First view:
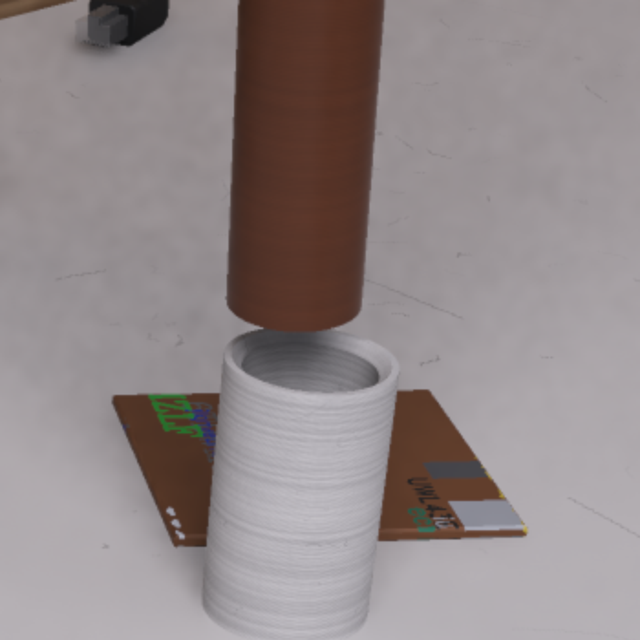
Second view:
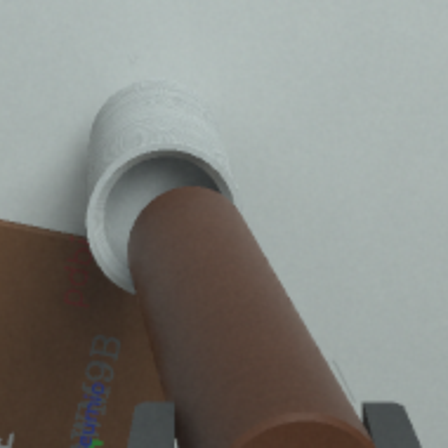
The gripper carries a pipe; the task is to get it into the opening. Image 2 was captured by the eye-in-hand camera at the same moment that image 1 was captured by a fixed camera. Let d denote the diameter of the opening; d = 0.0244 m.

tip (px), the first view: (293, 301)
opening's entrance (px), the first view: (311, 359)
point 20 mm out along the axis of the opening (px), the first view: (323, 251)
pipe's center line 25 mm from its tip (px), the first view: (301, 165)
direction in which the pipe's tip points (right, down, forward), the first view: [-0.01, 0.82, 0.57]
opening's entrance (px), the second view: (165, 221)
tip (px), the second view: (188, 249)
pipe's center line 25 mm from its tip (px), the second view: (209, 298)
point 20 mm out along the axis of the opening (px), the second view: (170, 261)
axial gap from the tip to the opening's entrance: 11 mm
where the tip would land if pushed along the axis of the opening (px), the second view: (185, 228)
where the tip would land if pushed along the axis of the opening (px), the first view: (287, 359)
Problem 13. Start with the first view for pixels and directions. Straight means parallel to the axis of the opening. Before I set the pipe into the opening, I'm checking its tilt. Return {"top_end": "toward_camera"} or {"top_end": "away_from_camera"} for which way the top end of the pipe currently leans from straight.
{"top_end": "toward_camera"}
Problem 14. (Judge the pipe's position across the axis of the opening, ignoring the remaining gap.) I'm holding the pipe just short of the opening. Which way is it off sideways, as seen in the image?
Left.
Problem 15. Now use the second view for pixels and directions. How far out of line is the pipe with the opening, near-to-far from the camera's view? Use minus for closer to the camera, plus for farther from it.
+2 mm
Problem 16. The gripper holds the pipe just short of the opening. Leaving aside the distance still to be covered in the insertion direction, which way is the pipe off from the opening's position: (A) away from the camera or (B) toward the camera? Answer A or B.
A
